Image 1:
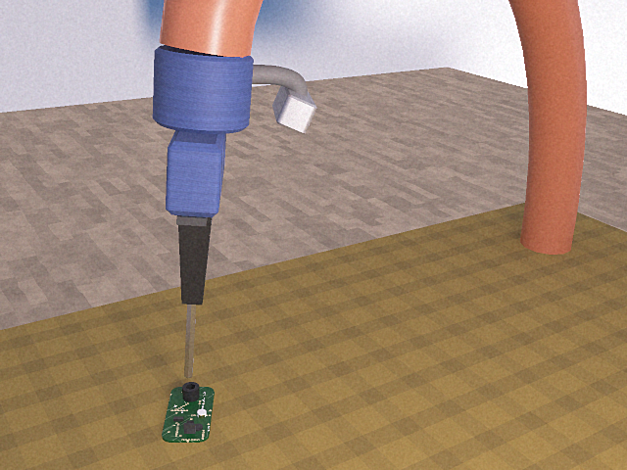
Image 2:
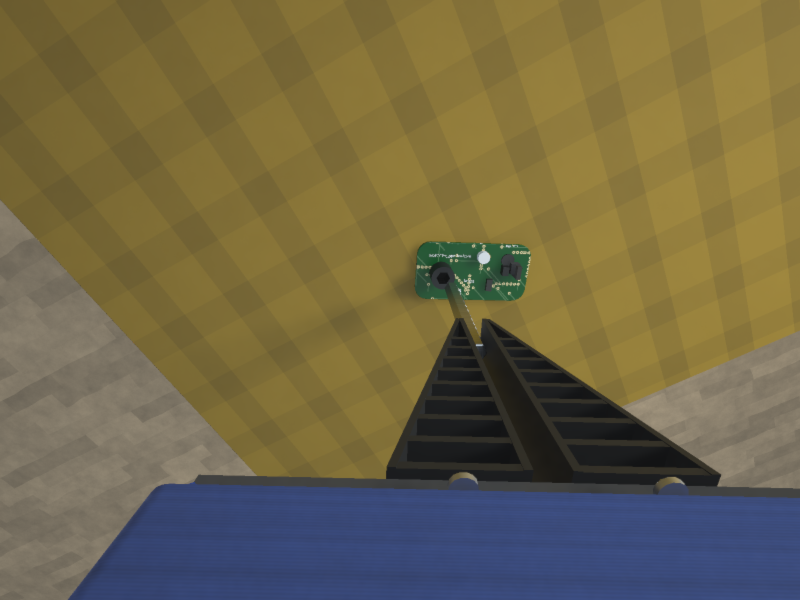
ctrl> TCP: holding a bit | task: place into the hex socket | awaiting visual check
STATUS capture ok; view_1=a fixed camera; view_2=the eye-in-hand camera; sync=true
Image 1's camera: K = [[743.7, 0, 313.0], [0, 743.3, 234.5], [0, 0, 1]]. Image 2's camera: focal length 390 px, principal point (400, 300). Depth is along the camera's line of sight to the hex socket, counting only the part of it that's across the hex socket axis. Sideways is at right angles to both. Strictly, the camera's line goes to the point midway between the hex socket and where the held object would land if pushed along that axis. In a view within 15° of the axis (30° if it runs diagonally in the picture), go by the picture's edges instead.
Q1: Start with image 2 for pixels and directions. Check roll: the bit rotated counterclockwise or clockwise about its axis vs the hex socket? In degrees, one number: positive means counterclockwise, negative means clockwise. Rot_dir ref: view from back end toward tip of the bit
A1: 2
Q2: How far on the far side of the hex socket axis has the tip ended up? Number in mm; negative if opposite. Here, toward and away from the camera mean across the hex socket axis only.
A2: 2.5
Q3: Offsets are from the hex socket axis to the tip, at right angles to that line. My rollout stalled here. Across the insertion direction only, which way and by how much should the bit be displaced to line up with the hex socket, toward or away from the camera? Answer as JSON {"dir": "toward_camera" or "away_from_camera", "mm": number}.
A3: {"dir": "toward_camera", "mm": 2.5}
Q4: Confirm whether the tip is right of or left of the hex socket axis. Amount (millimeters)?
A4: Right, 1.6 mm
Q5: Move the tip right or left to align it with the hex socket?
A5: Left
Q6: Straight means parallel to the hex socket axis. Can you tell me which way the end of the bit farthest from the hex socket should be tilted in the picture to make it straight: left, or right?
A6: Right
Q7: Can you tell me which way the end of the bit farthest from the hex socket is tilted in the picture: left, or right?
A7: Left
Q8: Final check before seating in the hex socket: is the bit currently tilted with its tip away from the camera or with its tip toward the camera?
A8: It is tilted with its tip 5° away from the camera.
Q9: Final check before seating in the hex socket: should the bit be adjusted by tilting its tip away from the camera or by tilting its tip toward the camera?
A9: It should be adjusted by tilting its tip 5° toward the camera.
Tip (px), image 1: (188, 376)
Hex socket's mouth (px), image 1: (190, 386)
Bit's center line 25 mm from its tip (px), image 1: (189, 348)
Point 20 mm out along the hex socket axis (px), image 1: (189, 366)
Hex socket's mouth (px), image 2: (443, 278)
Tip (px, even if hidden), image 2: (451, 288)
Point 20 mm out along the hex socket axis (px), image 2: (449, 290)
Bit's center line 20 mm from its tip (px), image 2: (455, 299)
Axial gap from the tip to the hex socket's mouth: 12.1 mm
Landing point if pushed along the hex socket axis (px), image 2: (447, 280)
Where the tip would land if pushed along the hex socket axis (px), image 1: (188, 388)
